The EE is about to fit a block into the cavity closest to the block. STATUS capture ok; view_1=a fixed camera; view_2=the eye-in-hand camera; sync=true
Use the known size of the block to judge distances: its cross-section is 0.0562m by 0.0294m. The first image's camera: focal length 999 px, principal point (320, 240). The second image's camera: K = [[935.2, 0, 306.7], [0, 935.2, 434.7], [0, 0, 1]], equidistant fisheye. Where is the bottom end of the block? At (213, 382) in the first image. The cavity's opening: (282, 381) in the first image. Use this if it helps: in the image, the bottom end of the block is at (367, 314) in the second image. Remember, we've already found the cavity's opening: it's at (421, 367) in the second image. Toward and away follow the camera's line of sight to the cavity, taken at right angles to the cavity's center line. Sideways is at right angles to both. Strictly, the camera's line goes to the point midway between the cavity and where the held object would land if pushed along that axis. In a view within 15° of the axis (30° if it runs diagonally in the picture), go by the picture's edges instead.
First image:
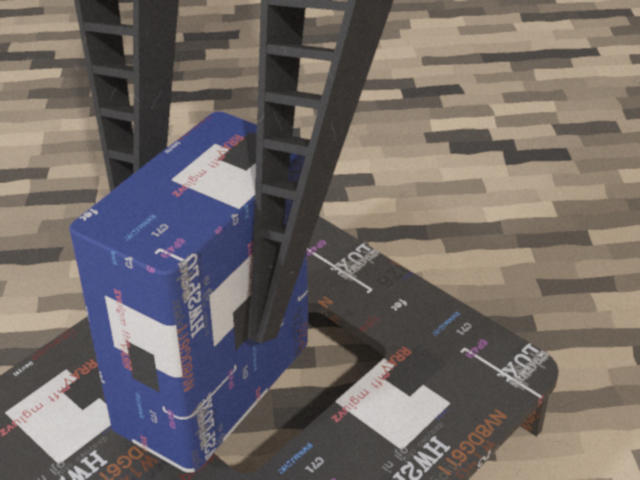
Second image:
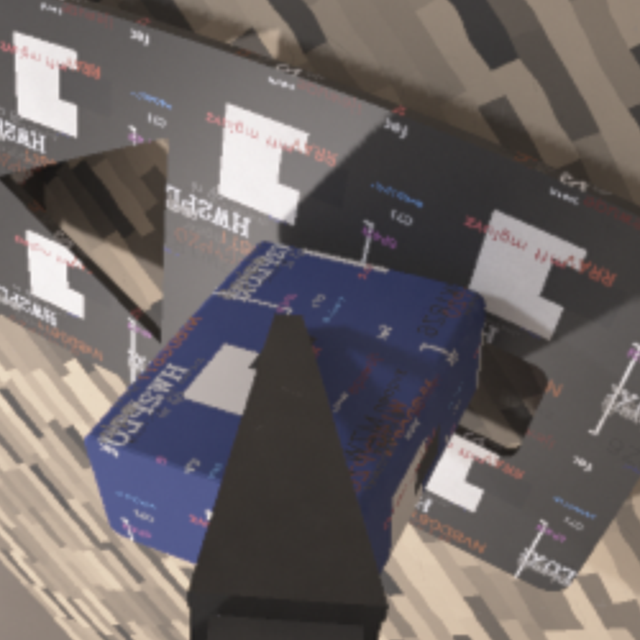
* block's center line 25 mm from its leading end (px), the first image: (207, 320)
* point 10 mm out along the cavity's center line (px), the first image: (280, 358)
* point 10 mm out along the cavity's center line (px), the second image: (405, 392)
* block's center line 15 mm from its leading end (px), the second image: (341, 352)
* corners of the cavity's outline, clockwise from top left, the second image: (324, 268), (553, 373), (512, 462), (306, 363)
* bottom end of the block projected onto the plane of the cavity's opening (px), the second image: (374, 305)
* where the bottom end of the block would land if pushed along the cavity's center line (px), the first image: (214, 391)

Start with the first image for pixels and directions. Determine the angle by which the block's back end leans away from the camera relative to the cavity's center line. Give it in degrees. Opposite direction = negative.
+1

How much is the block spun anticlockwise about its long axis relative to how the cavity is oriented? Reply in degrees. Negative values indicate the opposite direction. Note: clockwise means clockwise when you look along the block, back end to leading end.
+11

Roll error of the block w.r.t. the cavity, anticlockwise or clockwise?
anticlockwise

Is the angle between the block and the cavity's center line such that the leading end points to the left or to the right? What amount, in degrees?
2° left

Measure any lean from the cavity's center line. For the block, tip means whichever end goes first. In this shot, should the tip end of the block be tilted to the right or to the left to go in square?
It should be tilted to the right.

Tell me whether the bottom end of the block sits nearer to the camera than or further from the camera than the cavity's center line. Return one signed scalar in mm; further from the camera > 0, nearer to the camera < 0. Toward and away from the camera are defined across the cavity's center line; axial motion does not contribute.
-0.3

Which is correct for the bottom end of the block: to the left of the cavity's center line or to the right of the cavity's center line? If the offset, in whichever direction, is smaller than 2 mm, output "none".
left

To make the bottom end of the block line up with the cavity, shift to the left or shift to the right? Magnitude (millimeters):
19.2 mm right

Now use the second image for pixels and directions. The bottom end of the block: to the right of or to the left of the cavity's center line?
left

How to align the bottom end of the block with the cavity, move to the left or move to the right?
right
